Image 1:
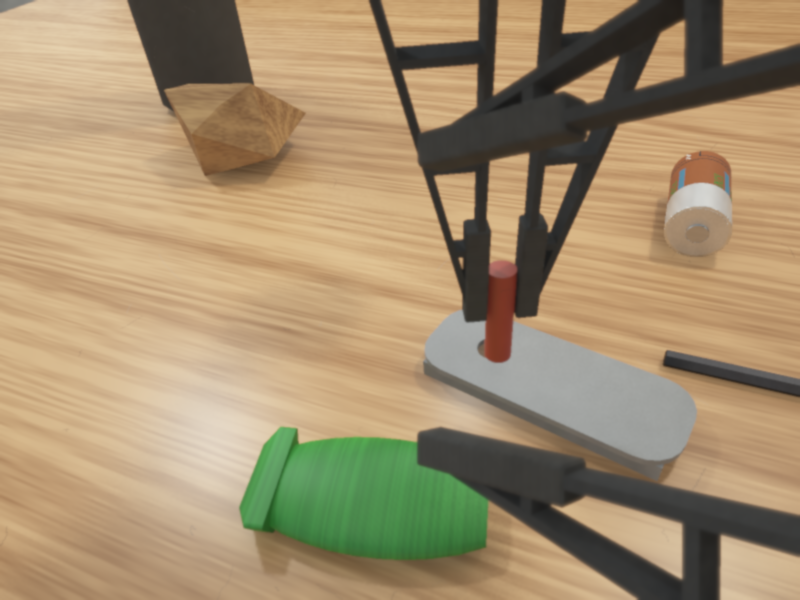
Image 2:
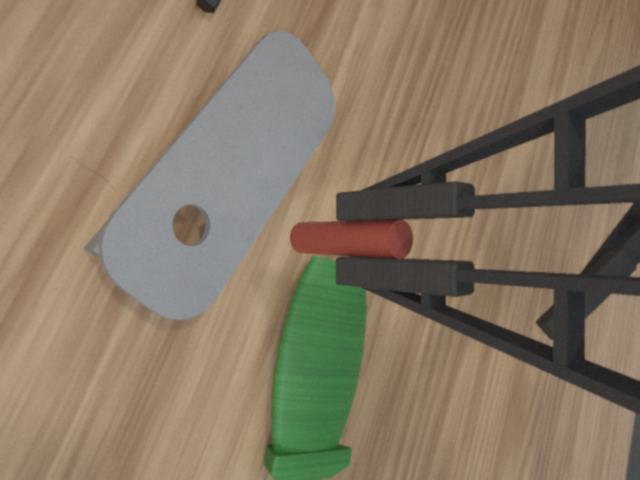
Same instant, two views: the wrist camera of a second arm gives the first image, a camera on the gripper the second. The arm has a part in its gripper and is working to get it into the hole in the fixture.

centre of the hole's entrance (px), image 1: x=492, y=348
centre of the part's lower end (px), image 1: x=497, y=353
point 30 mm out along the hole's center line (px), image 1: x=494, y=284
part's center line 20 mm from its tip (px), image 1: x=500, y=304
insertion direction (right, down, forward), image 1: [0.08, 0.75, 0.65]
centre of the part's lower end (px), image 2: x=302, y=237
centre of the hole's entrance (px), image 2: x=191, y=225
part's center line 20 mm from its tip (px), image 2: x=357, y=238
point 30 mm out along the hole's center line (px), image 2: x=260, y=225
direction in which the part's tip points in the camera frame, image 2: [-0.66, -0.01, 0.75]
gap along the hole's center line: 19.6 mm
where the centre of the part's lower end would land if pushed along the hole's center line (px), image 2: x=258, y=236
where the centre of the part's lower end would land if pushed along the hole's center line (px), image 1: x=495, y=394

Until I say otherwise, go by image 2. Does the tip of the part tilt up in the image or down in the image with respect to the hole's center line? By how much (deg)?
0°

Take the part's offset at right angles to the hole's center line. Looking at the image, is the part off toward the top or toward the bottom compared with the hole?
It's off toward the bottom of the image.

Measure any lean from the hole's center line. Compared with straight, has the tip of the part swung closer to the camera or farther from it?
farther

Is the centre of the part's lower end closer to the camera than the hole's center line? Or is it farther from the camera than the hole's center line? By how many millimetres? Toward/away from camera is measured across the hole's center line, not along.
21.2 mm farther
